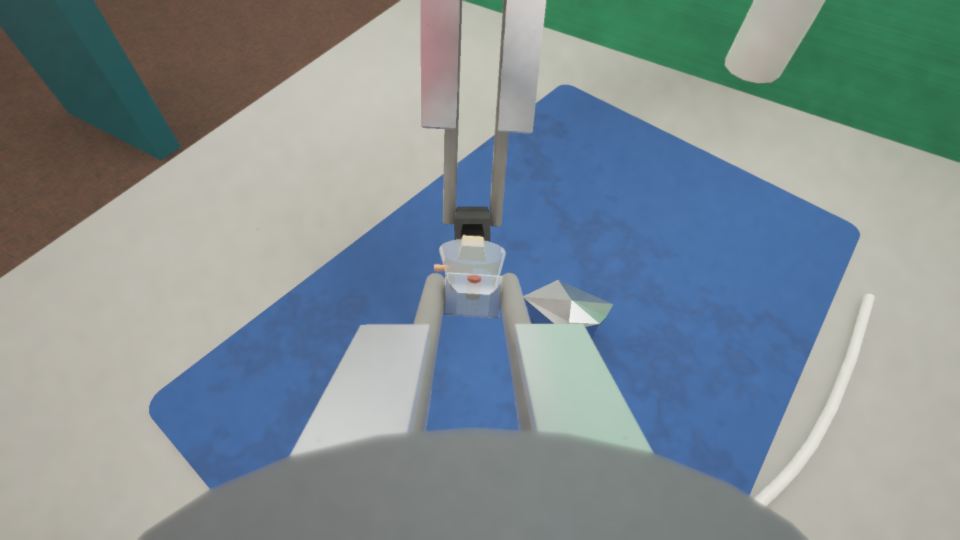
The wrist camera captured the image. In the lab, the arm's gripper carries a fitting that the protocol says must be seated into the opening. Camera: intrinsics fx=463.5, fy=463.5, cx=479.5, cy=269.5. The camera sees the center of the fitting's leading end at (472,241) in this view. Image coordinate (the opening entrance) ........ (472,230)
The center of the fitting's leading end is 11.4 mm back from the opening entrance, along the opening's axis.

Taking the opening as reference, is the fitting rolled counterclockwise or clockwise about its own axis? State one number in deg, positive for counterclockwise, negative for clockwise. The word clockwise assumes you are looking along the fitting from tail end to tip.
-4
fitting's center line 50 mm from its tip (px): (472,273)
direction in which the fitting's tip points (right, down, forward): [-0.02, -0.31, 0.95]
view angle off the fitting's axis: 14°
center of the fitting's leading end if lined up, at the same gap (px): (472,235)
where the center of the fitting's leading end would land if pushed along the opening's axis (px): (472,235)
